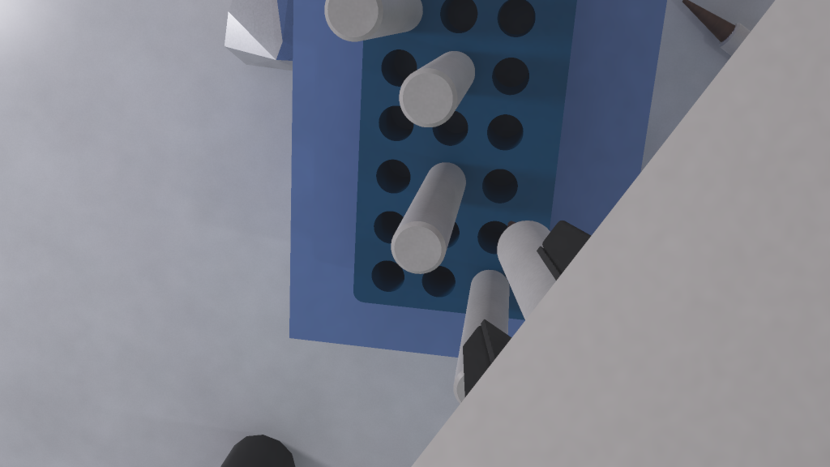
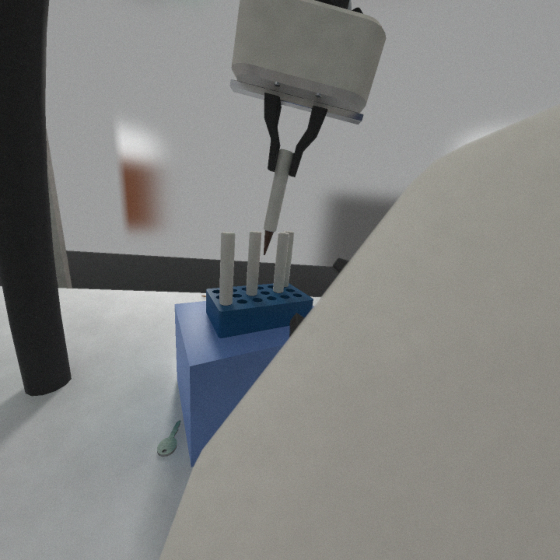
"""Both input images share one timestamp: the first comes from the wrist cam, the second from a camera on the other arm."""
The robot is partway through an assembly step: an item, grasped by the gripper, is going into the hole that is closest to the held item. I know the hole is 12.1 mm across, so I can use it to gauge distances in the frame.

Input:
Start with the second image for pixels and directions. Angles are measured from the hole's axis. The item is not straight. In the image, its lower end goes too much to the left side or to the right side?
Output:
left
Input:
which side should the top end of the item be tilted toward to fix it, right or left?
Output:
left
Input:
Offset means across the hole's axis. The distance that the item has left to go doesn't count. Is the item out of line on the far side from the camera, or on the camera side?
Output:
On the camera side, 3 mm.
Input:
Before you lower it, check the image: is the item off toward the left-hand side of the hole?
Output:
No
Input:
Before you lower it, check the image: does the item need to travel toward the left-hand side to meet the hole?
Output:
Yes
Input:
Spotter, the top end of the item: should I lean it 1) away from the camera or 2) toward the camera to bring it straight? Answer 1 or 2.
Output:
1
